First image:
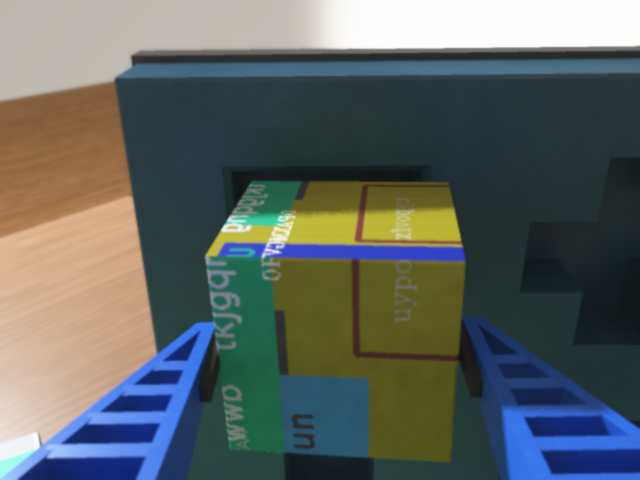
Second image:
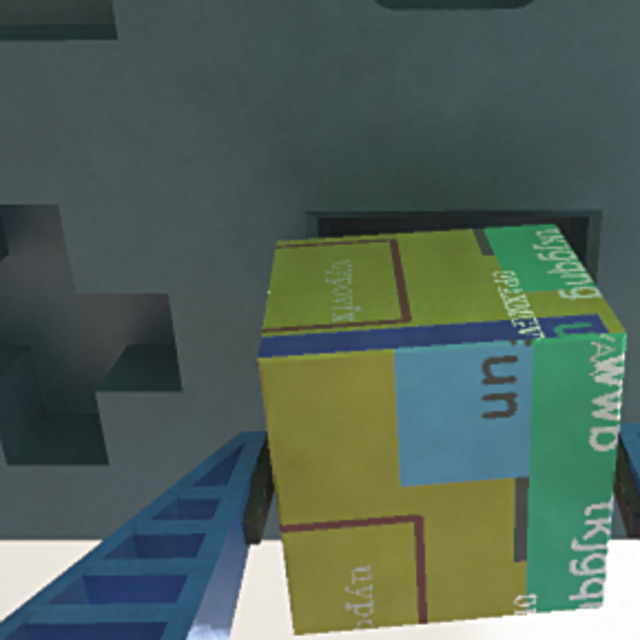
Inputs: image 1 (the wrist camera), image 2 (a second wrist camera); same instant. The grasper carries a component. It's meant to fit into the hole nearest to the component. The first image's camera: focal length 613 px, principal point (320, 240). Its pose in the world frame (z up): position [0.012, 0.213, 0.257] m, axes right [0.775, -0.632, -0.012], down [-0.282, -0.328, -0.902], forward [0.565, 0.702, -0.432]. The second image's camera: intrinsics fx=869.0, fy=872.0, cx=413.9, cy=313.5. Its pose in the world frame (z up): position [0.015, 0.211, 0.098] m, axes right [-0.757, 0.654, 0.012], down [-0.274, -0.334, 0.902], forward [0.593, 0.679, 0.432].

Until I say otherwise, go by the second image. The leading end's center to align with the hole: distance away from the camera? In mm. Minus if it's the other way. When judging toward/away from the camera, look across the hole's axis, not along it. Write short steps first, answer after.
The second image: leading end at (421, 354), hole at (452, 343)
The first image: leading end at (349, 267), hole at (327, 259)
Let g be the gap along the axis, d the offset away from the second image's camera, and s the offset to the right in the second image
s ≈ -6.2 mm
In the second image it looks 1.8 mm out along the axis: 0.46 g + 0.89 d + 0.03 s = 1.8
In the first image it looks 2.3 mm out along the axis: 0.46 g - 0.89 d + 0.03 s = 2.3
Solving: g = 4.9 mm, d = -0.3 mm
Final answer: +0.3
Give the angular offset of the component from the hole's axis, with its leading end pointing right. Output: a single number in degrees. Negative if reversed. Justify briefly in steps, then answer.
Leading end at (421, 354)
30 mm back along its center line: (437, 442)
If it were straight, that would be at (419, 441)
The difference has a component of 18.1 px right
At about 6.14 px/mm, that's 18.1 / 6.14 = 2.9 mm
Its back end leans asin(2.9 / 30) = 6° that way, so its leading end points left
Final answer: -6
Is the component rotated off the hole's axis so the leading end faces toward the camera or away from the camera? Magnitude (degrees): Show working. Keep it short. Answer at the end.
Leading end at (421, 354)
30 mm back along its center line: (437, 442)
If it were straight, that would be at (419, 441)
The difference has a component of 1.0 px away from the camera
At about 5.17 px/mm, that's 1.0 / 5.17 = 0.2 mm
Its back end leans asin(0.2 / 30) = 0° that way
Final answer: 0°
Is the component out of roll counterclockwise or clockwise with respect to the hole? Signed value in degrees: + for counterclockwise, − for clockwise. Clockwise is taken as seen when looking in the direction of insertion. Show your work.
Across its leading end, its midline runs from (293, 363) to (546, 345)
Matched to the hole, that would run from (293, 360) to (546, 347)
So it's rolled about 1° counterclockwise
Final answer: +1
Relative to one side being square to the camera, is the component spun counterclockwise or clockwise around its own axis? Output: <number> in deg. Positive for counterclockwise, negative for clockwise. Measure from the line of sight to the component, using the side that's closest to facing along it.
-8
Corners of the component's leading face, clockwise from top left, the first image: (254, 182), (445, 183), (436, 345), (267, 339)
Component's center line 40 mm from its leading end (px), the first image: (336, 354)
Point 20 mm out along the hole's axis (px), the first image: (327, 295)
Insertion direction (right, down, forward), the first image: [0.01, -0.43, 0.90]
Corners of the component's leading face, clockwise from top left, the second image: (280, 242), (550, 225), (542, 450), (304, 468)
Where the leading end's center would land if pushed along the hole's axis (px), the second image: (421, 342)
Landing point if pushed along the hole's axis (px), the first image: (349, 259)
